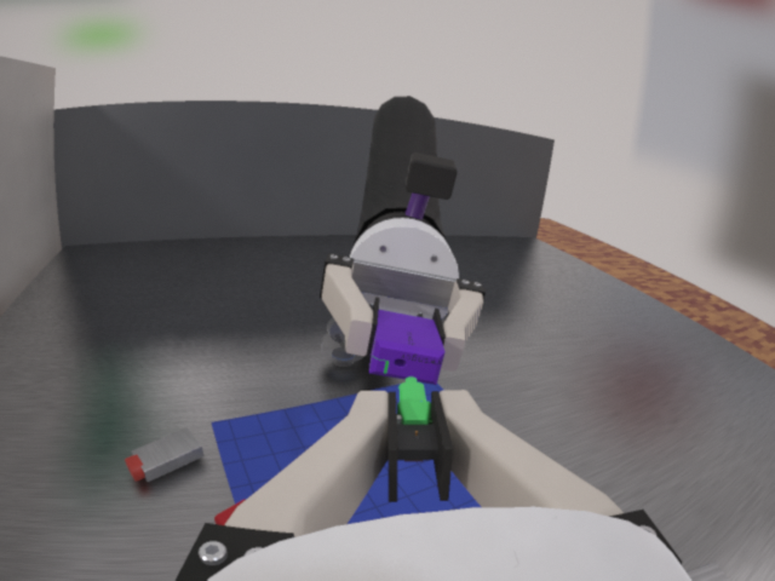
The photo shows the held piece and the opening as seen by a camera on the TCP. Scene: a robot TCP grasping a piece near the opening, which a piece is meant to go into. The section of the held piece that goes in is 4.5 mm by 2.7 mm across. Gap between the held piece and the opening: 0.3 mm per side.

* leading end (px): (410, 378)
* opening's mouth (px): (400, 363)
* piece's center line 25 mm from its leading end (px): (413, 406)
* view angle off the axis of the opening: 21.3°
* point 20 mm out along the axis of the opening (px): (401, 382)
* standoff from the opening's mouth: 12.6 mm
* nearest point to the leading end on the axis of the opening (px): (401, 374)
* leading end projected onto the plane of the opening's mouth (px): (409, 366)

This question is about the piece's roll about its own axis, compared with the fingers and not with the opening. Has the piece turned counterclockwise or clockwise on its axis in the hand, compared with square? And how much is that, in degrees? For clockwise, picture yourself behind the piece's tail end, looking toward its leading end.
Can't tell exactly from this view: probably between 18.0° clockwise and 11.0° counterclockwise. I'd look again from closer, or from another side.

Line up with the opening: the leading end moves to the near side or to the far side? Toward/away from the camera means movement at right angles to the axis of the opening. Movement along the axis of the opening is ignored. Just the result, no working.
near side

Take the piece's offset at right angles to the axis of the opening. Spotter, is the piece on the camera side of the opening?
No

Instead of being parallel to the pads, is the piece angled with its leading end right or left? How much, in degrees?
0.8° right

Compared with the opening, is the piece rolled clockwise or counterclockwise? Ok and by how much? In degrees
Hard to tell from this view: somewhere between 4.0° clockwise and 25.0° counterclockwise. I'd look again from closer, or from another side.
